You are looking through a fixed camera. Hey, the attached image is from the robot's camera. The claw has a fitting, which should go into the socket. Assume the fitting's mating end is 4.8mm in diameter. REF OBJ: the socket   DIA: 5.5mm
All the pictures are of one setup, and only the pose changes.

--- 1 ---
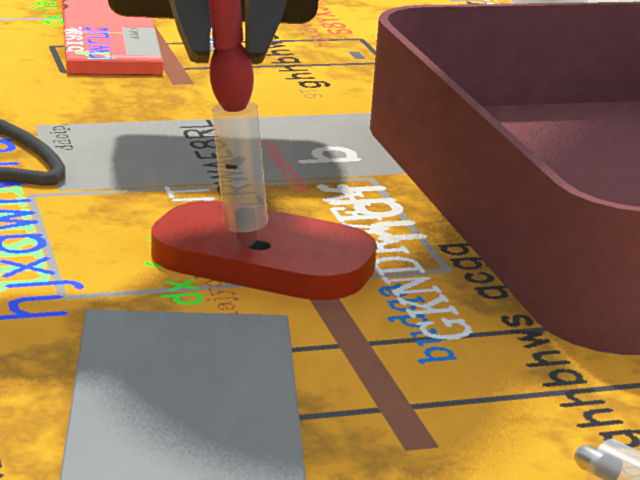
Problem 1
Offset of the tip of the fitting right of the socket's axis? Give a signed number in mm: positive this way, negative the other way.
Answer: -2.5

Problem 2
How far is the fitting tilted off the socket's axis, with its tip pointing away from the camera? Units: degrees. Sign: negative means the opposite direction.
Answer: 0.7

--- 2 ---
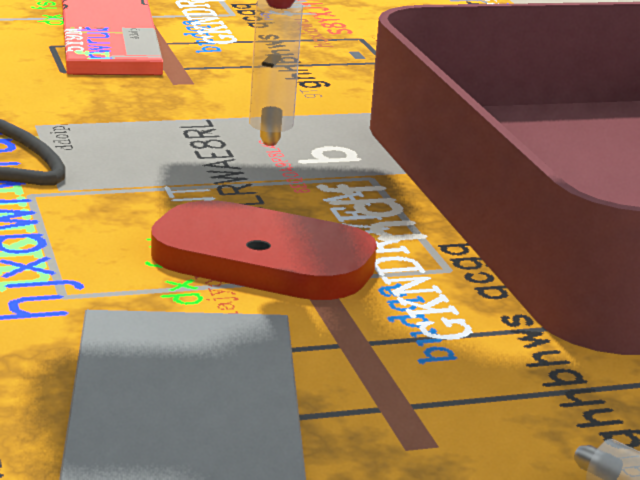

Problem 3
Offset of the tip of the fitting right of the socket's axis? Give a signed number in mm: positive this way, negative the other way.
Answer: 1.4

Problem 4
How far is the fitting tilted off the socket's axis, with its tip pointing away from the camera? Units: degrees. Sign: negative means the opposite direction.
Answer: 5.9

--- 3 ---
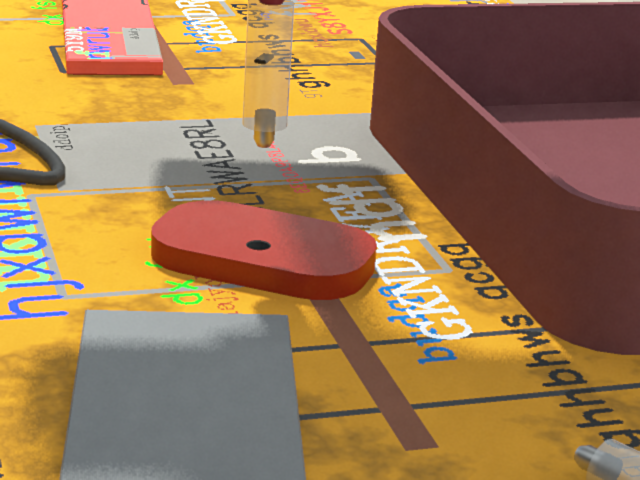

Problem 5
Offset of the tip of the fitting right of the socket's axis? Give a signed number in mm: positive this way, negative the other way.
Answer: 0.0

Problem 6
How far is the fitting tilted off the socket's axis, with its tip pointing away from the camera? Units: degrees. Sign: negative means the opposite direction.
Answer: 0.0

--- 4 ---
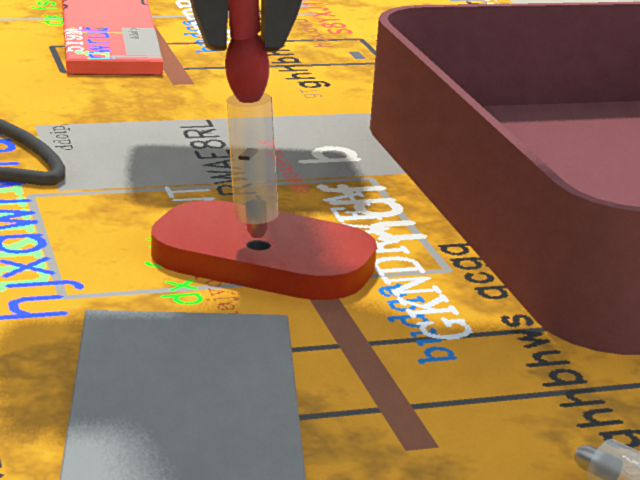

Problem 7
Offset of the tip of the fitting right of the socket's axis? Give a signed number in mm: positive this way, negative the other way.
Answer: -0.3

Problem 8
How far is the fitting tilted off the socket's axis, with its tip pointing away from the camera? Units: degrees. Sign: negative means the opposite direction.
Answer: 0.7

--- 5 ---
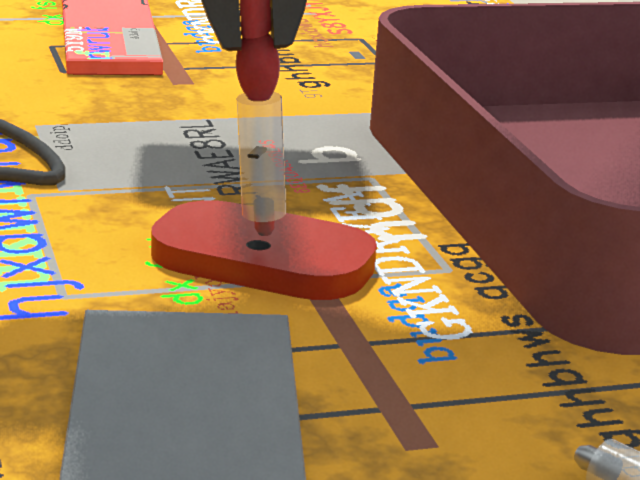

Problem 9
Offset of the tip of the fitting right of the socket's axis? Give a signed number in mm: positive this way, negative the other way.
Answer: 1.4

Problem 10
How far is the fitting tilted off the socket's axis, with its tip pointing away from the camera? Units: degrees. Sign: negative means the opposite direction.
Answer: 0.9

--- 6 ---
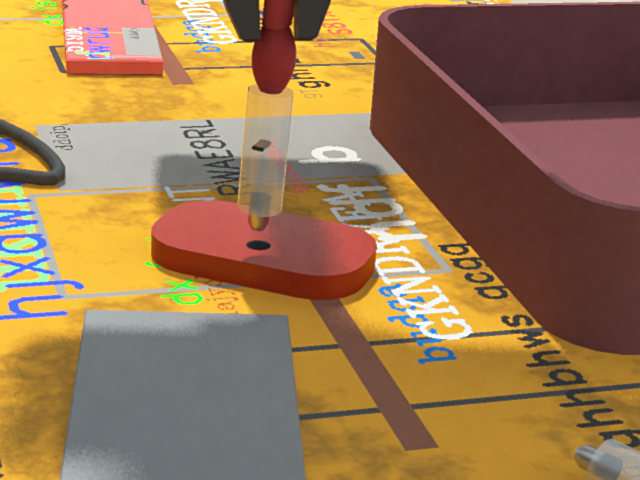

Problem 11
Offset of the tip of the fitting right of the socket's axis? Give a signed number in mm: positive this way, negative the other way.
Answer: -0.4

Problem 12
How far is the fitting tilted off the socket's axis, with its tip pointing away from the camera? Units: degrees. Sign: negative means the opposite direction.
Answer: 0.1

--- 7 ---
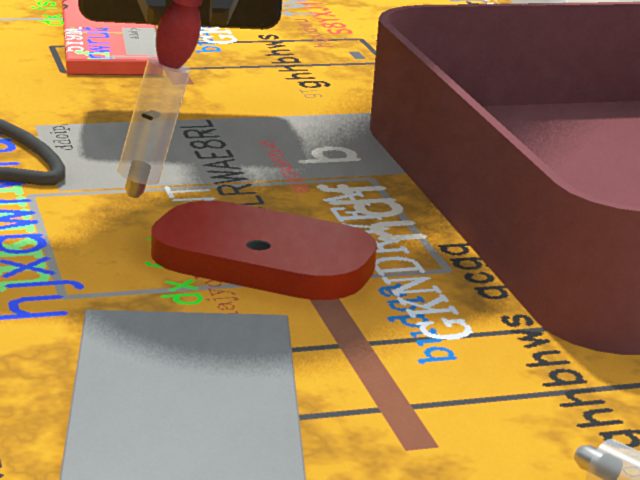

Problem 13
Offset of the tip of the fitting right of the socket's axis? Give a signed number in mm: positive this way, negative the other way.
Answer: -30.5

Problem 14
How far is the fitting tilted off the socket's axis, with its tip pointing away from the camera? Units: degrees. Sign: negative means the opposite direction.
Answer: -2.7
